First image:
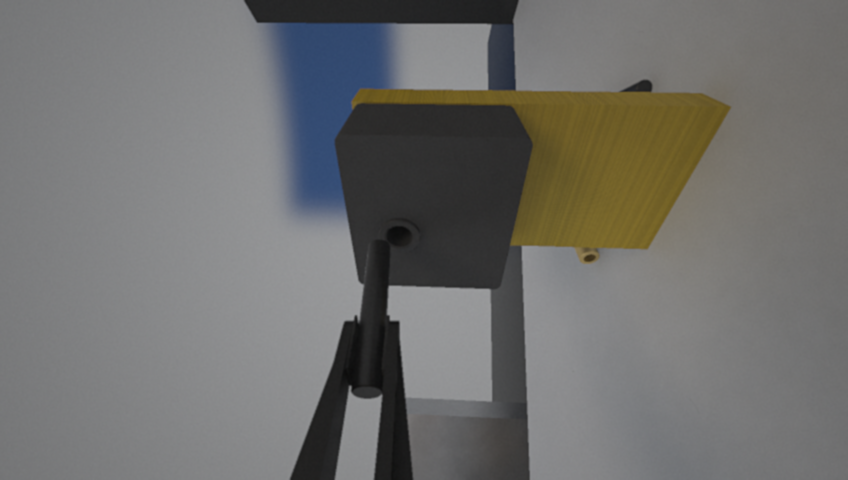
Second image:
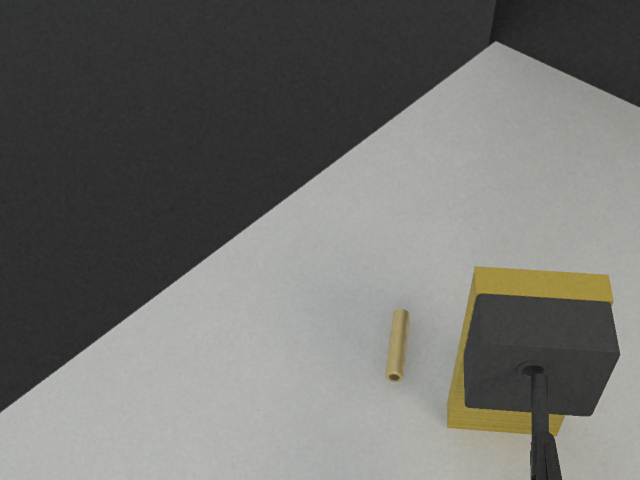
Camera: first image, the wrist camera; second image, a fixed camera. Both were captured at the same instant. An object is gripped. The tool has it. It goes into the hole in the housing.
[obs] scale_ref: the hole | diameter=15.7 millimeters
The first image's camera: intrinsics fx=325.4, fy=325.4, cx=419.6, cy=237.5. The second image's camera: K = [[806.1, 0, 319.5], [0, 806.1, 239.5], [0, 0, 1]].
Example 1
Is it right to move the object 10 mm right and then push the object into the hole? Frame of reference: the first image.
Not yet. Tilt the object's tail end 5 deg left and 3 deg towards the camera, pivoting on its tip. Then make that move, and slide it straight in.
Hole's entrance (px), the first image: [399, 237]
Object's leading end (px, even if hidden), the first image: [379, 246]
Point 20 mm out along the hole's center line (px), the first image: [395, 261]
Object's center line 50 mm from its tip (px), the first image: [372, 326]
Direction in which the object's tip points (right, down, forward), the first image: [-0.03, -0.68, 0.73]
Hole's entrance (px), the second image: [533, 371]
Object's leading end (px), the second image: [539, 376]
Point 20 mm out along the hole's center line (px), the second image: [535, 394]
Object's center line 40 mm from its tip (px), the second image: [540, 425]
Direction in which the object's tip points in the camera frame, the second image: [0.15, -0.78, 0.60]
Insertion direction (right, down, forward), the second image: [0.09, -0.74, 0.67]
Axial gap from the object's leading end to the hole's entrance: 11 mm
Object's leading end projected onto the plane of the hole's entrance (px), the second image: [538, 364]
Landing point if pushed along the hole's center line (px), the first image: [382, 234]
